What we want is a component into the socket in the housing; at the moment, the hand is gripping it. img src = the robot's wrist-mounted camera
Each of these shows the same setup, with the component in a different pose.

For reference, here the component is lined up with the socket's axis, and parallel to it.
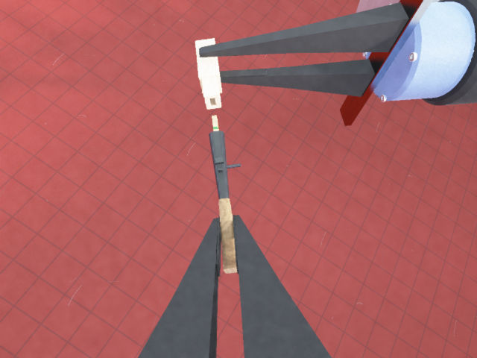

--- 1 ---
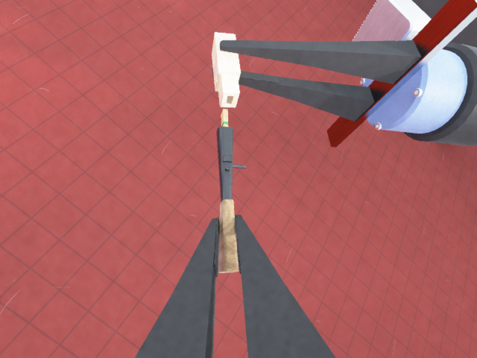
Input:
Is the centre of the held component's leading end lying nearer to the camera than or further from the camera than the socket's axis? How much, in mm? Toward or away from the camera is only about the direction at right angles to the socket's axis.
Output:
further, 4.0 mm
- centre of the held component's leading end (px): (224, 111)
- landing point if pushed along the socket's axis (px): (223, 106)

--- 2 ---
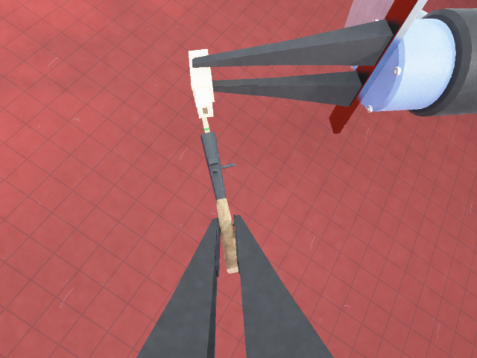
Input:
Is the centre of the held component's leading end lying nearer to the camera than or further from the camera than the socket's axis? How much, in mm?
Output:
nearer, 6.3 mm
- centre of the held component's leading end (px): (204, 120)
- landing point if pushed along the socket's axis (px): (203, 104)

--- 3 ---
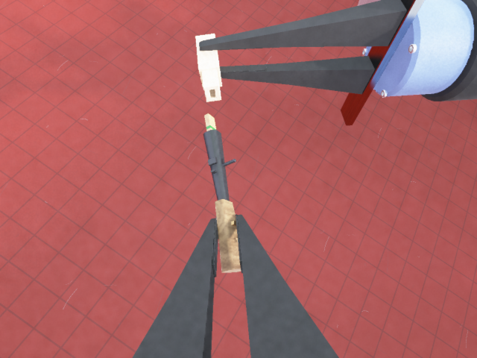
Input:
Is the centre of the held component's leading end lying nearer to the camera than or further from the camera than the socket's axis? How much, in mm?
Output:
further, 0.5 mm
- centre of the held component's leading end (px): (209, 116)
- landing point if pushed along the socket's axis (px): (207, 95)

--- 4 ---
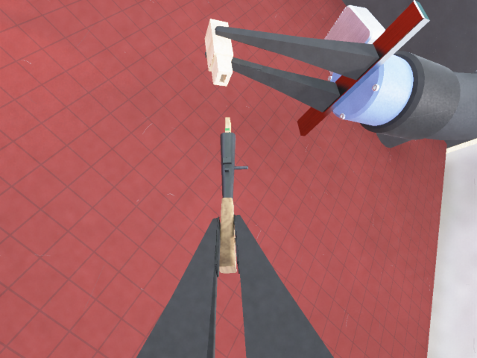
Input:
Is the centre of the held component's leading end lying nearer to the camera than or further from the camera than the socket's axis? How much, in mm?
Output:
further, 1.2 mm
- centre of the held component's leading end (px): (228, 120)
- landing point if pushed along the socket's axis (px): (222, 80)

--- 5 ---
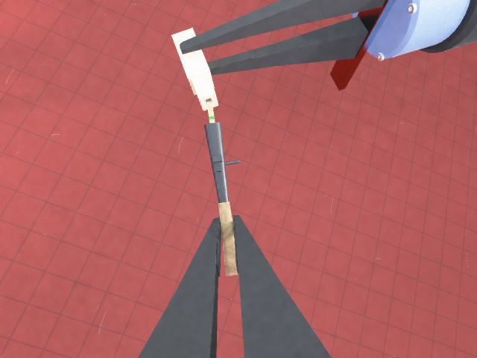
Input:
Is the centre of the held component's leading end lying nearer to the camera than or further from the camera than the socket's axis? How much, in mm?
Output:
nearer, 4.0 mm
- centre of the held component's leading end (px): (209, 103)
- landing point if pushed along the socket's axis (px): (207, 98)

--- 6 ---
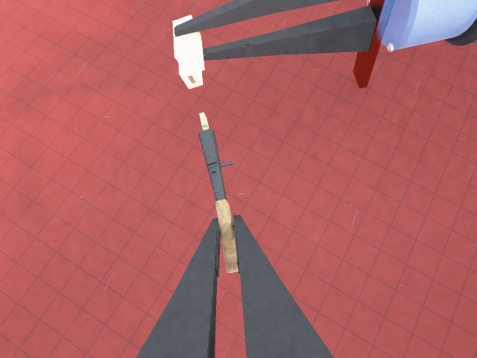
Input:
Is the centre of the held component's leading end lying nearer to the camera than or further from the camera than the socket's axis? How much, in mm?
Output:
further, 3.7 mm
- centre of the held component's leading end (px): (202, 115)
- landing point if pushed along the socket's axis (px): (199, 84)

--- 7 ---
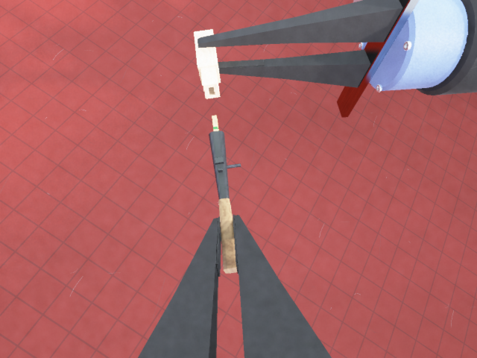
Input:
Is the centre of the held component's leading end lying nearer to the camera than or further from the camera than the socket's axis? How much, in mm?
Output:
0.0 mm
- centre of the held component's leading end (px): (214, 118)
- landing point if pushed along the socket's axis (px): (211, 91)
